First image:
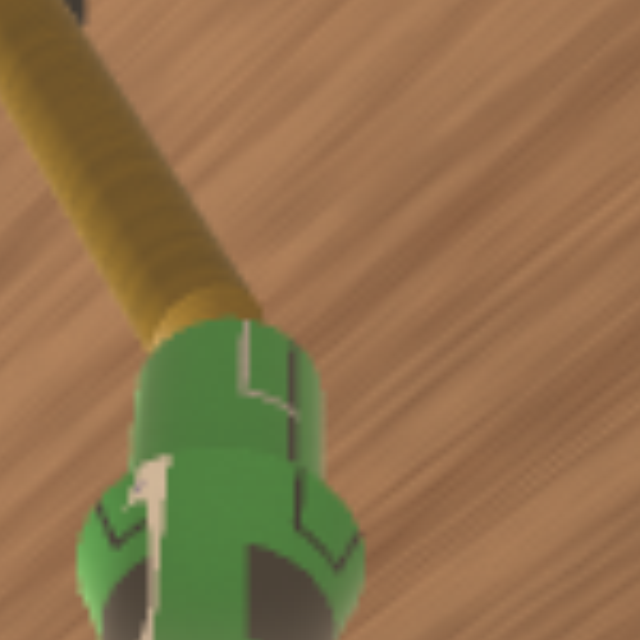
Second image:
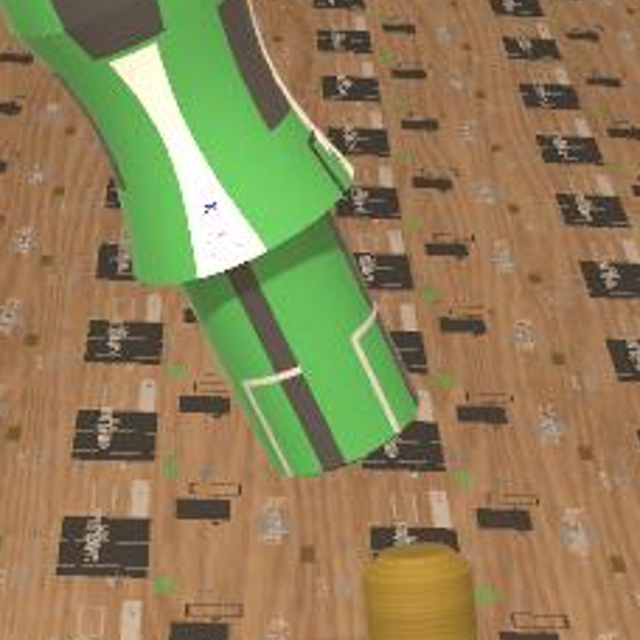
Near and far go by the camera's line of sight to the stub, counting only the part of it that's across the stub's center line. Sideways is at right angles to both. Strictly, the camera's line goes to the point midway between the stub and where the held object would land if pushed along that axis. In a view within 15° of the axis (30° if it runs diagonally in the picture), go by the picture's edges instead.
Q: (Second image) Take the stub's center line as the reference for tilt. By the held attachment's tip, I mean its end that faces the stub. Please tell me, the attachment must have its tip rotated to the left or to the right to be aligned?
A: To the left.
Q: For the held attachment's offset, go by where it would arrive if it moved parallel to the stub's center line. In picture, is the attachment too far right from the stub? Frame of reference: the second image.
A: No
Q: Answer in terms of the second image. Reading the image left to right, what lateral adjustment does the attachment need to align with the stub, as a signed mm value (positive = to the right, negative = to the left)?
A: +4.7 mm
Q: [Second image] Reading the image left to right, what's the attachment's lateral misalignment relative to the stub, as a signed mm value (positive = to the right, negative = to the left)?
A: -4.7 mm
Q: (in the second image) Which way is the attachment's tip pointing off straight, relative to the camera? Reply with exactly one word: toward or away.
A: away
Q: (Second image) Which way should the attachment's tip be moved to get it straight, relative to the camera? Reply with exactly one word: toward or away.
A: toward
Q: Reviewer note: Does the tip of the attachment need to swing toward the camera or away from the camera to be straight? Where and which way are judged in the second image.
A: The tip needs to swing 13° toward the camera.
